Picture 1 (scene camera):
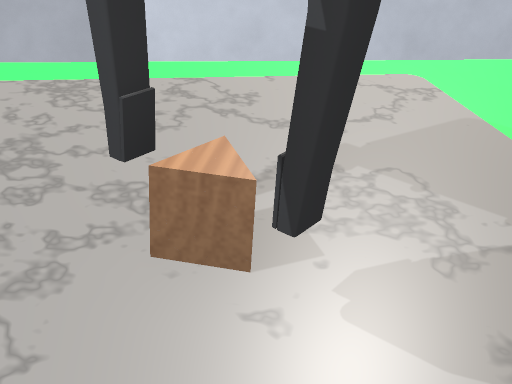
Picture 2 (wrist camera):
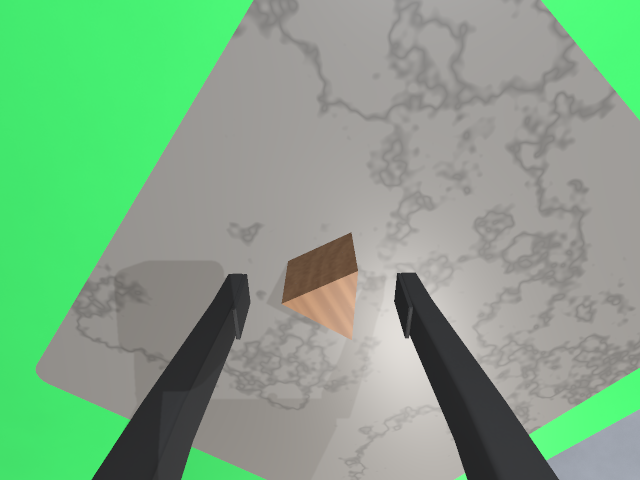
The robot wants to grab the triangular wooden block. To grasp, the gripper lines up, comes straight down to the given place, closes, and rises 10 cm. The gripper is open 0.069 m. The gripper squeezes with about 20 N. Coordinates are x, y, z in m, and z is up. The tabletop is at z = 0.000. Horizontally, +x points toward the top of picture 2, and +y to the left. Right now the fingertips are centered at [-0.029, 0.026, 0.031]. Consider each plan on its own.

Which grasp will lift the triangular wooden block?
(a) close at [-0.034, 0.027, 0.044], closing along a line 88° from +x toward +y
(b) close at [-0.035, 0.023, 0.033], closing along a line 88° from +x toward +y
(b)
